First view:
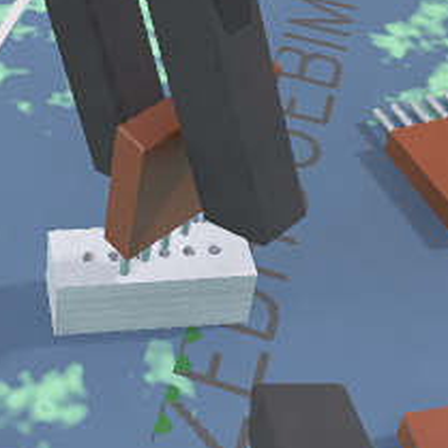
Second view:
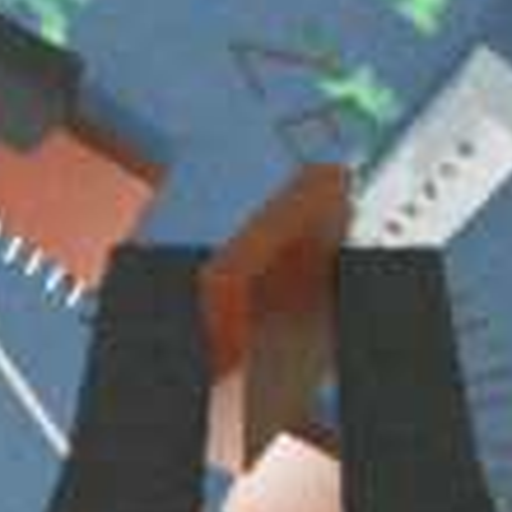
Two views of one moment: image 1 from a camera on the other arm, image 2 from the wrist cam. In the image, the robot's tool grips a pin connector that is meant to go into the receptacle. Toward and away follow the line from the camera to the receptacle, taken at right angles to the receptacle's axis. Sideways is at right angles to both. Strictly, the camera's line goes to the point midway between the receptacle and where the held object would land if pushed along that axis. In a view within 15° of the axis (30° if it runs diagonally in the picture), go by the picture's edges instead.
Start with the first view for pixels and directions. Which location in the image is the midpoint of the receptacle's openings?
(151, 252)
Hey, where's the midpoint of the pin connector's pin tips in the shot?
(174, 237)
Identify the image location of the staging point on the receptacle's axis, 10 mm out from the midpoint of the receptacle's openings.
(157, 203)
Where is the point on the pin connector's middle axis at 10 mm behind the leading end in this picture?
(183, 191)
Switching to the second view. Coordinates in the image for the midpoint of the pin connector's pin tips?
(356, 226)
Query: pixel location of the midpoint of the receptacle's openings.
(420, 201)
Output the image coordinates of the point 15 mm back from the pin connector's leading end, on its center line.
(290, 303)
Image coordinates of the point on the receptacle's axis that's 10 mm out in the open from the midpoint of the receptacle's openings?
(390, 254)
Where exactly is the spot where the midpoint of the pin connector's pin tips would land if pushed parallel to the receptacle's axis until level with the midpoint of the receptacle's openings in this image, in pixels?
(380, 186)
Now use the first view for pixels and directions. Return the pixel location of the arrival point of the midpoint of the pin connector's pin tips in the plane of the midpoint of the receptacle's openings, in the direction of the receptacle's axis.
(168, 275)
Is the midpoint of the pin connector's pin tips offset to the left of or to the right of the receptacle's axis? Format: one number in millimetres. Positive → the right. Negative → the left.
2.8
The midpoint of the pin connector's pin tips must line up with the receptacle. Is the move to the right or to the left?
left
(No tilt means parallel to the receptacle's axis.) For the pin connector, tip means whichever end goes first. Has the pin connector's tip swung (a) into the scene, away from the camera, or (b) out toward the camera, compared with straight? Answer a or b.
a
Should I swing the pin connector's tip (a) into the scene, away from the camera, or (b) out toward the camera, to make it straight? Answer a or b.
b
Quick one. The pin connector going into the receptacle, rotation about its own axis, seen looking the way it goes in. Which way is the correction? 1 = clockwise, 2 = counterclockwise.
1
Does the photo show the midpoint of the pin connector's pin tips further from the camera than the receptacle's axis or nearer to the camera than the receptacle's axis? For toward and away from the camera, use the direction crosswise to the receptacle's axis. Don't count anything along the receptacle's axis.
nearer
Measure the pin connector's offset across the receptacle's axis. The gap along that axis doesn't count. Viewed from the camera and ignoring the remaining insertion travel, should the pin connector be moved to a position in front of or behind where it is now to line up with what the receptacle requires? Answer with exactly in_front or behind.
behind
